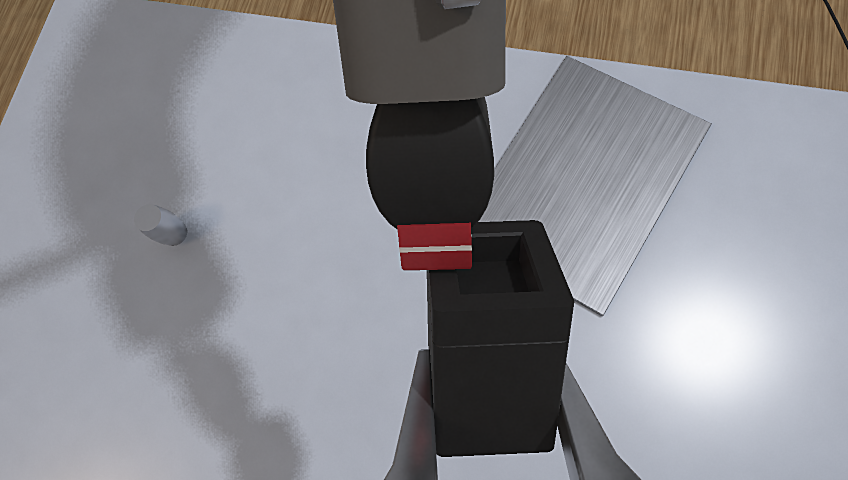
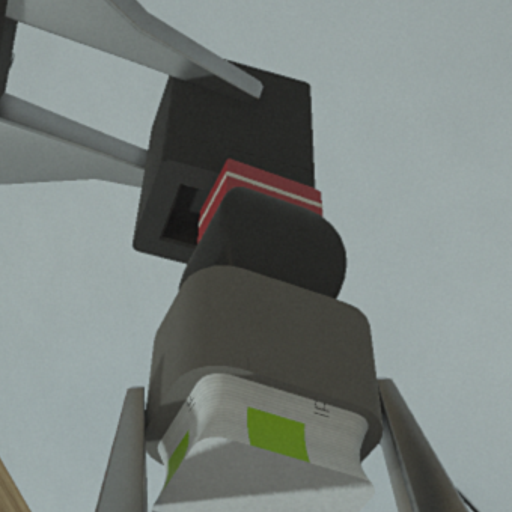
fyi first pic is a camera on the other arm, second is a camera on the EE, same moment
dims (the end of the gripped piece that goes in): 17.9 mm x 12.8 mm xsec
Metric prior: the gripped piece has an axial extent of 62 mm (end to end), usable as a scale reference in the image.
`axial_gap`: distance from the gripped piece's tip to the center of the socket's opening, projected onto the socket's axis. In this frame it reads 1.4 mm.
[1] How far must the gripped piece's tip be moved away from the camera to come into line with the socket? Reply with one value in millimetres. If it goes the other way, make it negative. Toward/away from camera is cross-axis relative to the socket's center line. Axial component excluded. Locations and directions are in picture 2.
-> 8.5
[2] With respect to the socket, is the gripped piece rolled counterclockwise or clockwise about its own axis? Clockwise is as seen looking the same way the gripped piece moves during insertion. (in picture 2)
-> Clockwise
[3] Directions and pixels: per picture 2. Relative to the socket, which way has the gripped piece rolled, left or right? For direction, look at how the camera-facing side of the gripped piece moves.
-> Right
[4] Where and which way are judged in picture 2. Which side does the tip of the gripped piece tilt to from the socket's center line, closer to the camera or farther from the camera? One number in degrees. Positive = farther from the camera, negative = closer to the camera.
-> 3
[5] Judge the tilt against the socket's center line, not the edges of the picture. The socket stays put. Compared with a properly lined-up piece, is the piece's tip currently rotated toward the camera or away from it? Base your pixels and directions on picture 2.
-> The tip is rotated 3° away from the camera.
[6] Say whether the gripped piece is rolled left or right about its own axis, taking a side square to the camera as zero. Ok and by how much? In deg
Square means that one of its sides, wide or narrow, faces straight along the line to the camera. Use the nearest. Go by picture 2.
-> Right, 24°
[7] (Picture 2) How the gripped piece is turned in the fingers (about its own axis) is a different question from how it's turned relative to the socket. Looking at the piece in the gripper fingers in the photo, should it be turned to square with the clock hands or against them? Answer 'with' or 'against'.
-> against
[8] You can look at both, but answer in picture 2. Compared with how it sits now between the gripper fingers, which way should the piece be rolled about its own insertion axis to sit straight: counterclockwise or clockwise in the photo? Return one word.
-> counterclockwise
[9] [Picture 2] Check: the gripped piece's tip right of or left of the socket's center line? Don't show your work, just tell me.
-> Right
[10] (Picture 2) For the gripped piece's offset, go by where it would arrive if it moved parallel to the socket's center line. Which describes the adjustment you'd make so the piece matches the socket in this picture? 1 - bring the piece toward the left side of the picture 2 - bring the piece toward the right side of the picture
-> 1
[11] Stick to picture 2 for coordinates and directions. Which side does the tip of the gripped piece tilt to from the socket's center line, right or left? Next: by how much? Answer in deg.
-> Left, 1°
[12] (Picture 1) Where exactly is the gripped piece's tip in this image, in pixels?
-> (438, 244)
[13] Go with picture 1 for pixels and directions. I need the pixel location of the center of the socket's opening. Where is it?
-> (492, 260)
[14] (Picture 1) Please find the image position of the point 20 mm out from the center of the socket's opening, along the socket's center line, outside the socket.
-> (497, 164)
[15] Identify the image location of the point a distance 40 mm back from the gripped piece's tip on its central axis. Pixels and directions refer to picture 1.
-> (424, 32)
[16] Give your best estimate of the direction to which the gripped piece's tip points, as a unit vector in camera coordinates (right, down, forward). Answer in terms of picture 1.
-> [0.07, 0.85, 0.53]
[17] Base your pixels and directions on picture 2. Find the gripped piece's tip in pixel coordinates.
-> (259, 198)
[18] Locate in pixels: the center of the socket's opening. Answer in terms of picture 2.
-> (220, 225)
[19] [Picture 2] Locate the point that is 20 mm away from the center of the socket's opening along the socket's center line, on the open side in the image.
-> (215, 305)
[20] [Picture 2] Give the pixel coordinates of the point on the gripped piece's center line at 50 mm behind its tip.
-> (259, 425)
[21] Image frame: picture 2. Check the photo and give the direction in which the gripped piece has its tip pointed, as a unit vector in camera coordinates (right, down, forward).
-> [0.09, -0.65, 0.75]
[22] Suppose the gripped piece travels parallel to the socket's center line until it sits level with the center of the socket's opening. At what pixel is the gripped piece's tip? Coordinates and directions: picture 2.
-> (259, 193)
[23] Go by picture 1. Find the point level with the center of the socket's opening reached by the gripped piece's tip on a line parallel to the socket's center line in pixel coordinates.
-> (438, 250)
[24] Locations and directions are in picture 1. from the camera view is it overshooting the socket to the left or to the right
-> to the left
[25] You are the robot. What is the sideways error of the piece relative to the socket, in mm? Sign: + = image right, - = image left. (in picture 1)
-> -10.5 mm
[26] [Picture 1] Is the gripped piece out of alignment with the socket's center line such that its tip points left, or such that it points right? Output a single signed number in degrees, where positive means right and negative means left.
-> 3
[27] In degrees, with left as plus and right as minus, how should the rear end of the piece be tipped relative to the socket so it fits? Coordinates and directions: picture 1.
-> -3°
